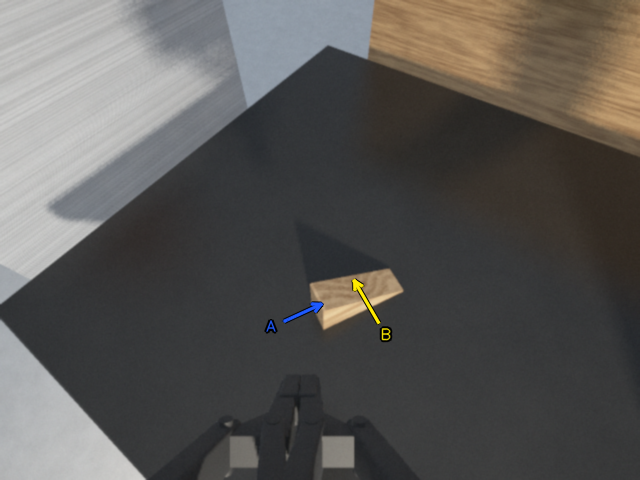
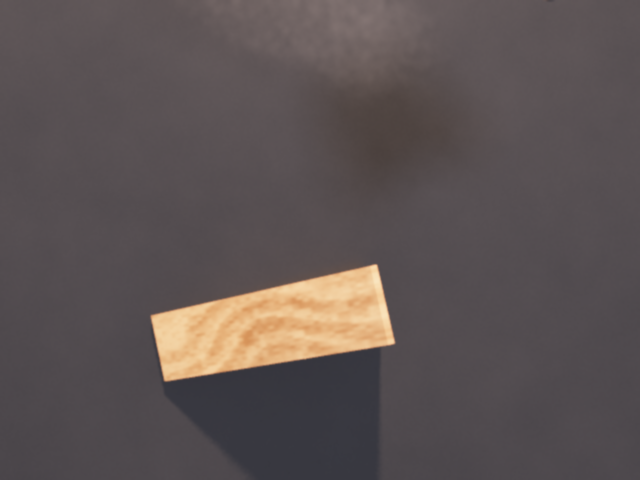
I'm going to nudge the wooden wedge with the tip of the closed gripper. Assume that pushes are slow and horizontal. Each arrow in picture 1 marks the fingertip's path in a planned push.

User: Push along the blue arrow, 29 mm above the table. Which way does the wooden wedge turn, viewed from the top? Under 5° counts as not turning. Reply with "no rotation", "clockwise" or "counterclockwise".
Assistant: no rotation

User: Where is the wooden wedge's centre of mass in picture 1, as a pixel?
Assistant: [347, 297]
